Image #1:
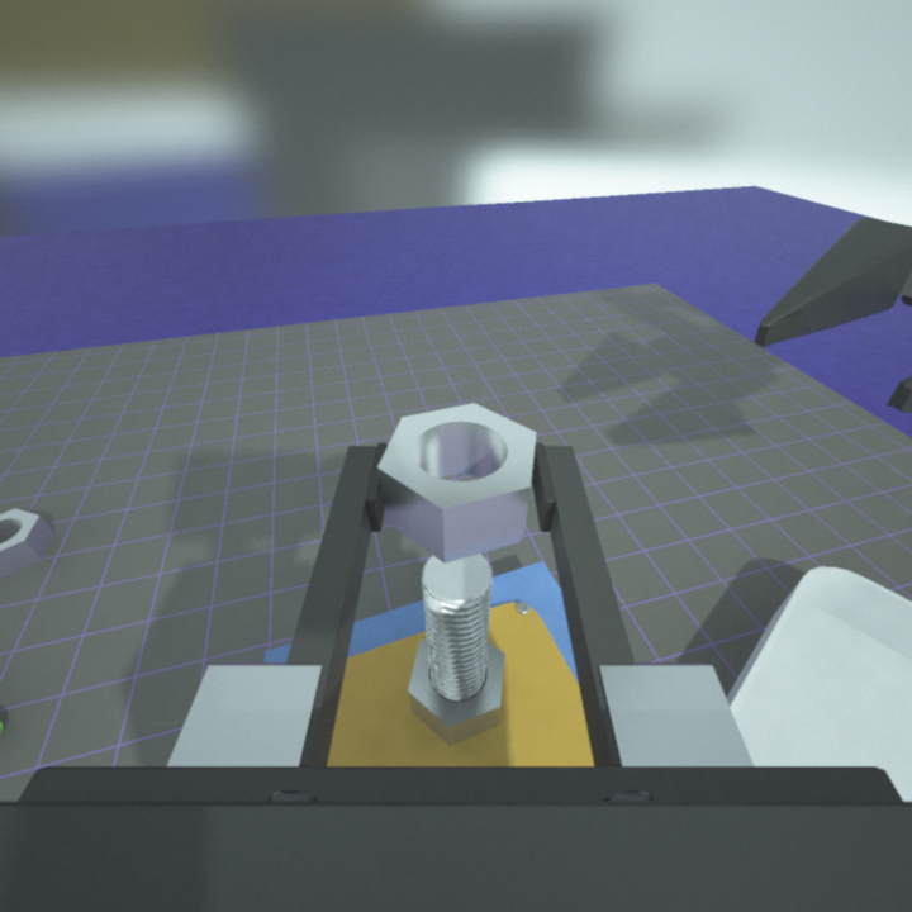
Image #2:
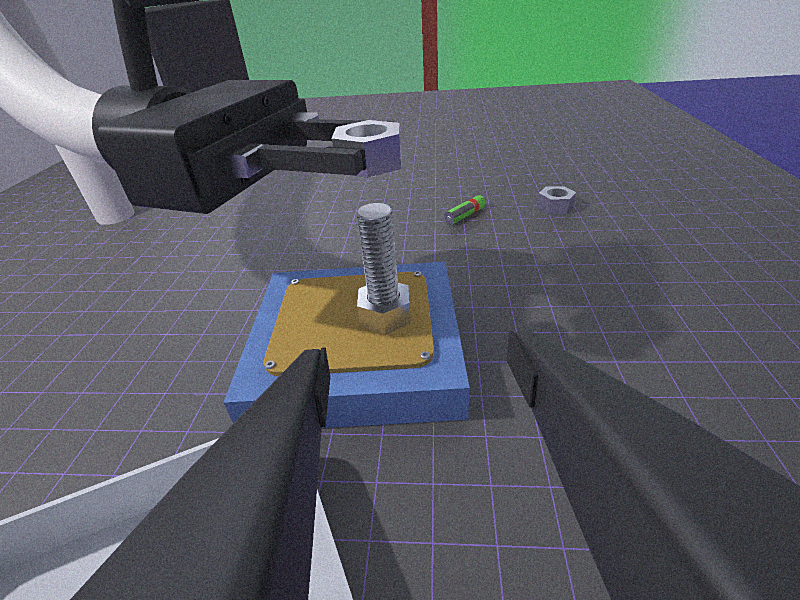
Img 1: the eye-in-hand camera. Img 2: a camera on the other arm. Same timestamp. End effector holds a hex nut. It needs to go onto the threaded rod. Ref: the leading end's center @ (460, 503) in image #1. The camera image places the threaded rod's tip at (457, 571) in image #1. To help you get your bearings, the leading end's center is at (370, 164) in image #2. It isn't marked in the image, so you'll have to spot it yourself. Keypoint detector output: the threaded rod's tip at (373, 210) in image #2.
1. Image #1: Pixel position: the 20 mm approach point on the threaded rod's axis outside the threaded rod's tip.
(456, 523)
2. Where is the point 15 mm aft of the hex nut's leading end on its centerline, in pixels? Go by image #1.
(460, 456)
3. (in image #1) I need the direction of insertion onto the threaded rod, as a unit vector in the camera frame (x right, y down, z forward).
[0.00, 0.77, 0.64]
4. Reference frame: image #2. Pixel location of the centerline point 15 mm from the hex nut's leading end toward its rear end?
(366, 134)
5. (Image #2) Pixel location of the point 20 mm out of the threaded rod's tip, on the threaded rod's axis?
(370, 174)
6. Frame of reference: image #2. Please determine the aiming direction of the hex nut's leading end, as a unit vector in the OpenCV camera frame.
[0.07, 0.80, 0.60]
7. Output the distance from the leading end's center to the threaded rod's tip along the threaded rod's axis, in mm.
25.9 mm
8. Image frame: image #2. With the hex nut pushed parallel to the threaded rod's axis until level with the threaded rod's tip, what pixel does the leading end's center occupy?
(375, 210)
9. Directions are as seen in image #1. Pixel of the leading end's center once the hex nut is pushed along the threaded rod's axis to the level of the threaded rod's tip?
(460, 568)
